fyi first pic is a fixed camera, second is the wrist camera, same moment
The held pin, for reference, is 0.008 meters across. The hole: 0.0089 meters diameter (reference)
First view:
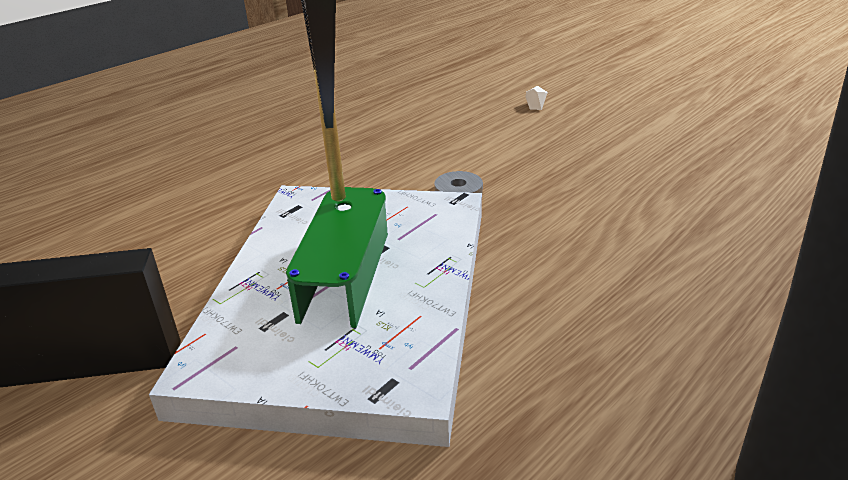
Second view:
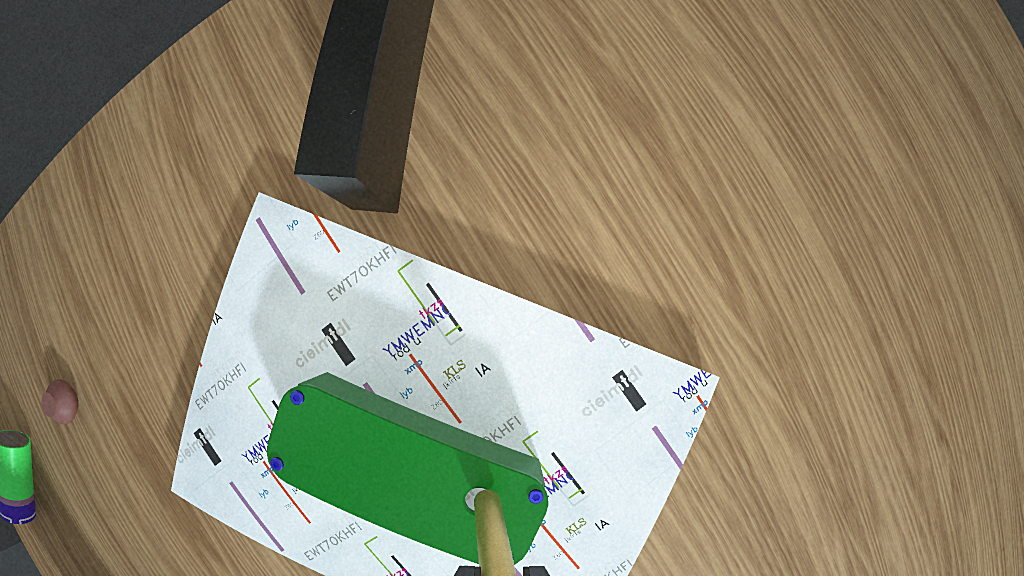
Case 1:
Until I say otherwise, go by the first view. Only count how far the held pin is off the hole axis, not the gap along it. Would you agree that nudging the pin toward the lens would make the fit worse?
No

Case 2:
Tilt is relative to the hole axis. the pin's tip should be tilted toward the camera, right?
no

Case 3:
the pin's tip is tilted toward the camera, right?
yes

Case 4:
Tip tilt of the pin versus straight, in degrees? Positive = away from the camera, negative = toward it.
-5°

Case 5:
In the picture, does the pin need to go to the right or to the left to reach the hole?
It needs to go to the right.

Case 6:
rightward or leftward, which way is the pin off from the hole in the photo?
leftward

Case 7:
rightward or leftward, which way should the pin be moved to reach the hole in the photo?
rightward
